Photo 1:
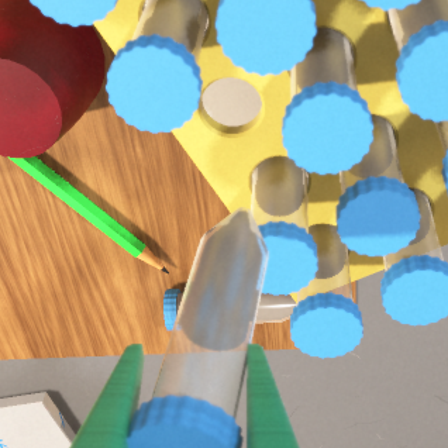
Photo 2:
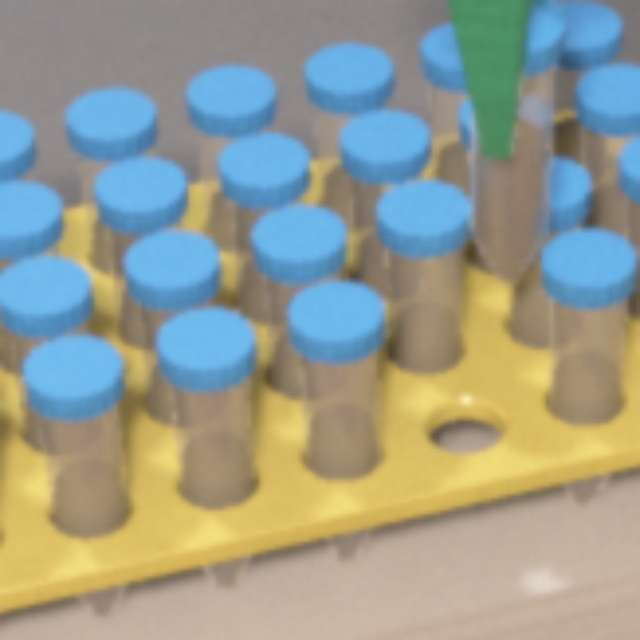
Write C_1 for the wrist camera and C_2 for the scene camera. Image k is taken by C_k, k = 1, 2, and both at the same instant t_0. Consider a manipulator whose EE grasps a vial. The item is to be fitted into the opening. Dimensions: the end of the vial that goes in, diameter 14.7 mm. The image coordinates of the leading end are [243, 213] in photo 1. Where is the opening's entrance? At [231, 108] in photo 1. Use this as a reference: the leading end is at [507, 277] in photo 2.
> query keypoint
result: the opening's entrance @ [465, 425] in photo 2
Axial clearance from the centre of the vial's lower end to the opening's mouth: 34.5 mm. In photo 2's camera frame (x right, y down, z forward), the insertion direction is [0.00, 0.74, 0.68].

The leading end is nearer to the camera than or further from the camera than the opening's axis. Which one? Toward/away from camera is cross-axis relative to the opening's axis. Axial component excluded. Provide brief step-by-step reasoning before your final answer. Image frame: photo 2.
Photo 2: leading end at [507, 277], opening at [465, 425]
Photo 1: leading end at [243, 213], opening at [231, 108]
Let g be the gap along the axis, d the offset away from photo 2's camera, and s the offset to the right in photo 2
s ≈ 8.3 mm
In photo 2 it looks 27.9 mm out along the axis: 0.75 g + 0.66 d - 0.01 s = 27.9
In photo 1 it looks 5.6 mm across the axis (right is positive): 0.94 d + 0.33 s = 5.6
Solving: g = 34.6 mm, d = 3.0 mm
So: Further

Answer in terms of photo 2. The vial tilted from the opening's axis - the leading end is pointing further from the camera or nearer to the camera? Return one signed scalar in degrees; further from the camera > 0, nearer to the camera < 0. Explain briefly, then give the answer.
If it were straight, the vial would be seen about 52° from end-on
It's seen about 45° from end-on
Its back end leans 52 - 45 = 7° nearer to the camera, so its leading end points further from the camera
So: 7

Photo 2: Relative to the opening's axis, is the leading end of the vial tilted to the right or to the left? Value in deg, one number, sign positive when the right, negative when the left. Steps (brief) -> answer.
Leading end at [507, 277]
20 mm back along its center line: [509, 201]
If it were straight, that would be at [508, 192]
The difference has a component of 1.6 px to the right
At about 5.4 px/mm, that's 1.6 / 5.4 = 0.3 mm
Its back end leans asin(0.3 / 20) = 1° that way, so its leading end points to the left
So: -1

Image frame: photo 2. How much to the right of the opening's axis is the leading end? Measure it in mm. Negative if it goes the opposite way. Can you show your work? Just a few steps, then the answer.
Leading end at [507, 277], opening at [465, 425]
Gap along the axis ≈ 34.5 mm
Pushed straight in, it lands at [507, 415]
Its miss has a component of 41.9 px to the right
Scale that way ≈ 5.07 px/mm
Offset = 41.9 / 5.07 = 8.3 mm
So: 8.3

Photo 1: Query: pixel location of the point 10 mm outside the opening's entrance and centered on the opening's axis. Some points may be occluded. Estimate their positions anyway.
[228, 127]

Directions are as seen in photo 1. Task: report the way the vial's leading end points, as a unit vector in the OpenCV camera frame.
[0.15, -0.68, 0.71]

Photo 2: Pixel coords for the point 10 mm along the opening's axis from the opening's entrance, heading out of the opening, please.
[465, 386]

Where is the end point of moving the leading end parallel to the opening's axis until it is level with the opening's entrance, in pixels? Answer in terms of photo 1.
[249, 134]
